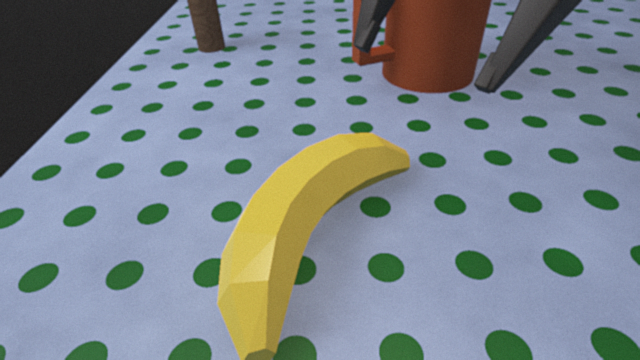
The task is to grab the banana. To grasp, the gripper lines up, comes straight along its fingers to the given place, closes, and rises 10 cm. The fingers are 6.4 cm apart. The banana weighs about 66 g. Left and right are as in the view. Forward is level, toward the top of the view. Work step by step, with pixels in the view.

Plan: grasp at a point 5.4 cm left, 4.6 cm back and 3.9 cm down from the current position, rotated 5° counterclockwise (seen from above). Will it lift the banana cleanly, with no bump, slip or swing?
Open fingertips: (262, 166) and (363, 224)
Their height above the table: 1.1 cm
Way in: clear.
The fingers overlap it by 2.3 cm from their tips.
Width at the pads: 3.2 cm
Once gripped, the pads press on it about 5° from head-on.
Weight: about 66 g
Center of mass: (307, 204)
The pads can hold that.
Answer: Yes.
